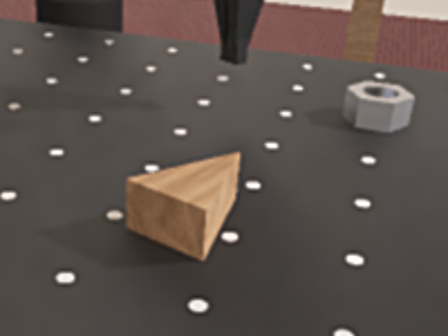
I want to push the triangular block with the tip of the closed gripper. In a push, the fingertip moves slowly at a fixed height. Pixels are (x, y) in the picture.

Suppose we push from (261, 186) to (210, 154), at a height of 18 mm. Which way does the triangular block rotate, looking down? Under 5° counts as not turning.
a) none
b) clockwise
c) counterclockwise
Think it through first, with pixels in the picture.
In the picture, it goes mostly left.
The center of mass is at (190, 203). Projected to the push's height, it's at (191, 195).
The push's line passes above the center of mass.
Pushing left, above the center of mass, turns it counterclockwise.
Answer: c
